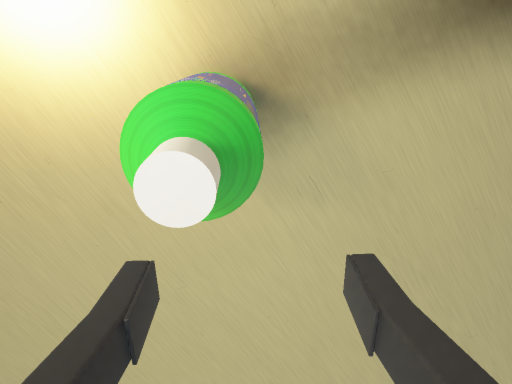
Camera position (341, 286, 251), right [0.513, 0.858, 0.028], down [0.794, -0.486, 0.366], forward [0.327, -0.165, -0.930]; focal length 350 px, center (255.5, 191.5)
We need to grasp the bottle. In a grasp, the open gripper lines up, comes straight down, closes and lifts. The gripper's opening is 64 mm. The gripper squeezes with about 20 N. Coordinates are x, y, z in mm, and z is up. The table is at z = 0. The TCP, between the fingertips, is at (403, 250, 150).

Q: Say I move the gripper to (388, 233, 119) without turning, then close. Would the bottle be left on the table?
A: Yes.

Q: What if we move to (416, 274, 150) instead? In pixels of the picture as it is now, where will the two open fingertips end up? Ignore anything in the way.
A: (236, 277) and (421, 272)

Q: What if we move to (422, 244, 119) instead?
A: (189, 275) and (333, 270)

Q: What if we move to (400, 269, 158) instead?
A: (195, 260) and (401, 254)
